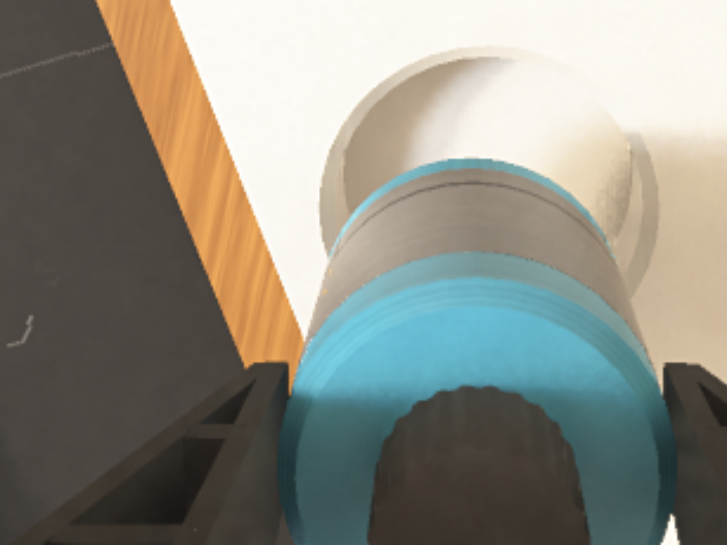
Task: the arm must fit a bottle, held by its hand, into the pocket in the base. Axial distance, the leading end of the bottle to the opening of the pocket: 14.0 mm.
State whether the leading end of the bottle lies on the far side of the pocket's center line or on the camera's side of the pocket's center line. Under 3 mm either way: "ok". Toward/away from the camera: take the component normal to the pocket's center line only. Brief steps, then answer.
Leading end at [471, 298], pocket at [488, 211]
Gap along the axis ≈ 14.0 mm
Pushed straight in, it lands at [471, 256]
Its miss has a component of 44.6 px away from the camera
Scale that way ≈ 6.96 px/mm
Offset = 44.6 / 6.96 = 6.4 mm
Answer: Far side

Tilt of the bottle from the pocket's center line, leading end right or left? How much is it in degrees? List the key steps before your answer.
Leading end at [471, 298]
50 mm back along its center line: [477, 500]
If it were straight, that would be at [470, 524]
The difference has a component of 6.9 px right
At about 11.12 px/mm, that's 6.9 / 11.12 = 0.6 mm
Its rear end leans asin(0.6 / 50) = 1° that way, so its leading end points left
Answer: Left, 1°

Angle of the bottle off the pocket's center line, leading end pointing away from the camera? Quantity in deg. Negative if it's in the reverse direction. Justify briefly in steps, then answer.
If it were straight, the bottle would be seen about 23° from end-on
It's seen about 21° from end-on
Its rear end leans 23 - 21 = 2° towards the camera, so its leading end points away from the camera
Answer: 2

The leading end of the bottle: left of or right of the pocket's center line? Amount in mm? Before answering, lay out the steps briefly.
Leading end at [471, 298], pocket at [488, 211]
Gap along the axis ≈ 14.0 mm
Pushed straight in, it lands at [471, 256]
Its miss has a component of 17.3 px left
Scale that way ≈ 7.31 px/mm
Offset = 17.3 / 7.31 = 2.4 mm
Answer: Left, 2.4 mm

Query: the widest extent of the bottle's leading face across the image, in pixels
264 px

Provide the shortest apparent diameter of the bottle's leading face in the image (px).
253 px

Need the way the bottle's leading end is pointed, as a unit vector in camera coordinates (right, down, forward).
[0.03, -0.12, 0.99]

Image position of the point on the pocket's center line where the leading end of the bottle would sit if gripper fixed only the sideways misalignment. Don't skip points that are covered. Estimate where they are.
[489, 249]
